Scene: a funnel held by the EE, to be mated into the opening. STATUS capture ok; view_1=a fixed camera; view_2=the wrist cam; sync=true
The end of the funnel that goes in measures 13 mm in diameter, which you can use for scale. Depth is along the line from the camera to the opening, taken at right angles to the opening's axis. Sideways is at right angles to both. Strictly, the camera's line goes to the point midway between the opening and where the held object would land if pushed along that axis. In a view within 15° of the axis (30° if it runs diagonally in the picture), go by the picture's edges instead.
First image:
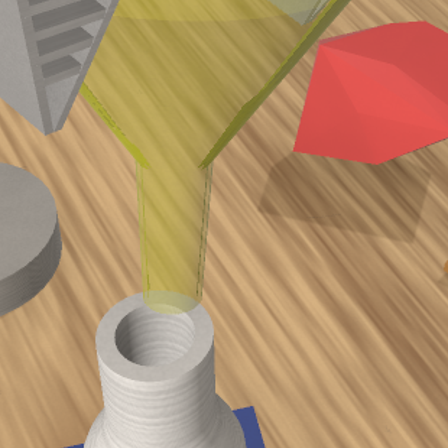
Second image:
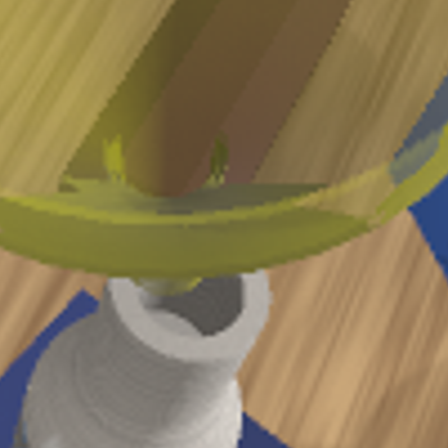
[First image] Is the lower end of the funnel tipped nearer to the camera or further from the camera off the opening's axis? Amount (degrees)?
Nearer, 13 degrees
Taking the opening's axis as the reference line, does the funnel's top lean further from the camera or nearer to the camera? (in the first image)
Further
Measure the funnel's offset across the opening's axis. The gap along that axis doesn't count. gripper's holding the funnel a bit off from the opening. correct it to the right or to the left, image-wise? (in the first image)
to the left
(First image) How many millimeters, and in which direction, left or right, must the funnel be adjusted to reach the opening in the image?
4 mm, left
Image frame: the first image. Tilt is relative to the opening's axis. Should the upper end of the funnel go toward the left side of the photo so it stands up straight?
Yes
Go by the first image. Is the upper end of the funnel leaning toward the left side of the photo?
No
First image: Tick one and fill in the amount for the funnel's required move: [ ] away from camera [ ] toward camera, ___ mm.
Toward camera, 3 mm
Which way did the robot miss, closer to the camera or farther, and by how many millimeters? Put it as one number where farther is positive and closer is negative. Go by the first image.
+3 mm
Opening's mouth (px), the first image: [155, 334]
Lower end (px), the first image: [172, 296]
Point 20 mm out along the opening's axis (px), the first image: [148, 259]
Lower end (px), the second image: [165, 257]
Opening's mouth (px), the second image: [191, 288]
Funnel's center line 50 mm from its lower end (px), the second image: [166, 47]
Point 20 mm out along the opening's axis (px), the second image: [228, 208]
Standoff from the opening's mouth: 6 mm
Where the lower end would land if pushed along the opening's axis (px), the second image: [155, 282]
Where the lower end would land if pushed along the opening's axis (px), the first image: [174, 319]
